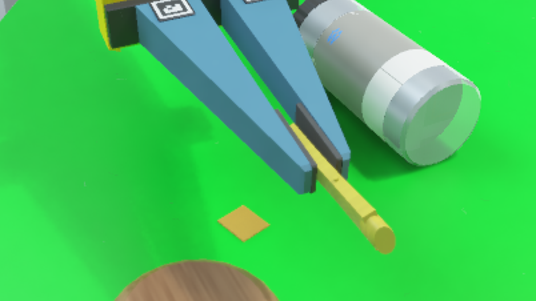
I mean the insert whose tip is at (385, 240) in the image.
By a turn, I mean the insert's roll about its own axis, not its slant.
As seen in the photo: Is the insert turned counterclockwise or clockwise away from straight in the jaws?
counterclockwise
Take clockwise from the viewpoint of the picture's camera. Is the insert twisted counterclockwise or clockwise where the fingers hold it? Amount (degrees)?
counterclockwise, 19°
